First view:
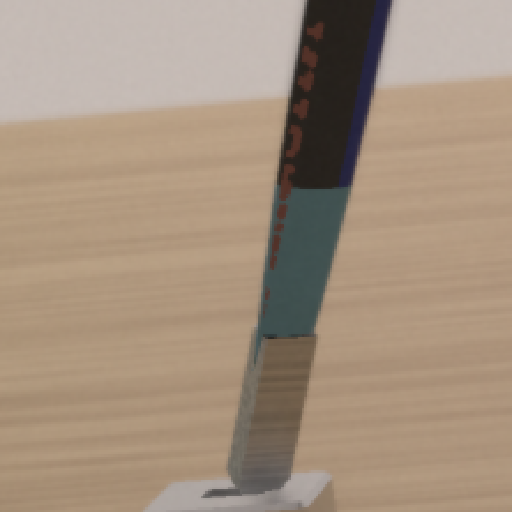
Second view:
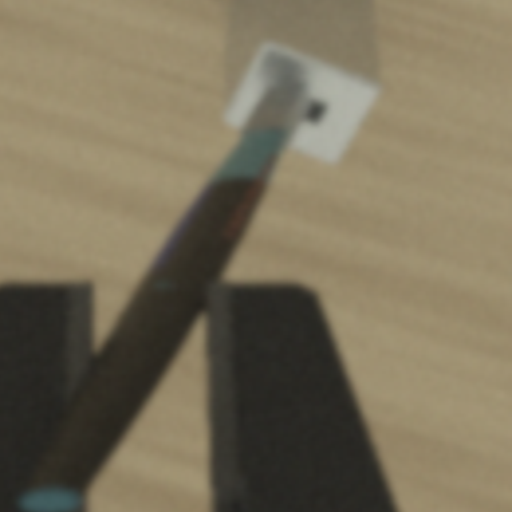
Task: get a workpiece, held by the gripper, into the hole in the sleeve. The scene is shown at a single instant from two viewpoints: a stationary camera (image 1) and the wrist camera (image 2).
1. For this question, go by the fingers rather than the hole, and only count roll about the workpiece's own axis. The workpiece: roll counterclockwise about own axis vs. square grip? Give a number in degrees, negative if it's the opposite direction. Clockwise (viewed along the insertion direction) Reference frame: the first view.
+13

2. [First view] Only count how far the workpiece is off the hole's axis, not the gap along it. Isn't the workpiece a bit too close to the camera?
Yes

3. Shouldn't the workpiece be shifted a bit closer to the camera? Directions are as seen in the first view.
No

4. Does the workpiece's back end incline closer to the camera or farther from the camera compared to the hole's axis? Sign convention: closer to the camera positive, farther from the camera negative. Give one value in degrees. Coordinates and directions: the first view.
+15

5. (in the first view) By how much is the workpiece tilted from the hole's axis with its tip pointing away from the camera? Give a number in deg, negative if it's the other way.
+15

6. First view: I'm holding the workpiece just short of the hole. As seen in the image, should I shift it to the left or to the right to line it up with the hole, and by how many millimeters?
To the left, 1.4 mm

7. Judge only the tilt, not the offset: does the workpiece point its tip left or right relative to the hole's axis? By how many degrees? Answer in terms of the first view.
16° left

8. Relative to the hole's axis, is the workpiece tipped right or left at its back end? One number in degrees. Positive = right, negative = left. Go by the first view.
+16

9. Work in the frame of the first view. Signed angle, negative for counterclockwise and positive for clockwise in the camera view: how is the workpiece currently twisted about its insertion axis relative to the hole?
-39°

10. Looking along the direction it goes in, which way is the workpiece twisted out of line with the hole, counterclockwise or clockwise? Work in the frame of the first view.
It's twisted 39° counterclockwise out of line.

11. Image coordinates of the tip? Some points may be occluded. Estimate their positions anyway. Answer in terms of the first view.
(255, 486)

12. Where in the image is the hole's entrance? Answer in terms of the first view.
(235, 491)

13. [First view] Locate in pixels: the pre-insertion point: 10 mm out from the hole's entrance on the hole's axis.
(218, 348)

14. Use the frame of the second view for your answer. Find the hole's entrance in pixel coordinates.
(302, 107)

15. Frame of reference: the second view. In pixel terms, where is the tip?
(291, 91)

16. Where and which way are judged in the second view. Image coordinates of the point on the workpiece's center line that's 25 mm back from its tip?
(226, 202)

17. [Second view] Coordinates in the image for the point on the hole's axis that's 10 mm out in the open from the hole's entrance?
(304, 181)

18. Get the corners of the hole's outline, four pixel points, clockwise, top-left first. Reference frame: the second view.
(286, 88), (329, 105), (317, 125), (274, 108)

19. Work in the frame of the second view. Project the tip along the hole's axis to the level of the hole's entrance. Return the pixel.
(291, 87)

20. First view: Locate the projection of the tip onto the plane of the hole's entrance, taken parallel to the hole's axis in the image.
(256, 494)
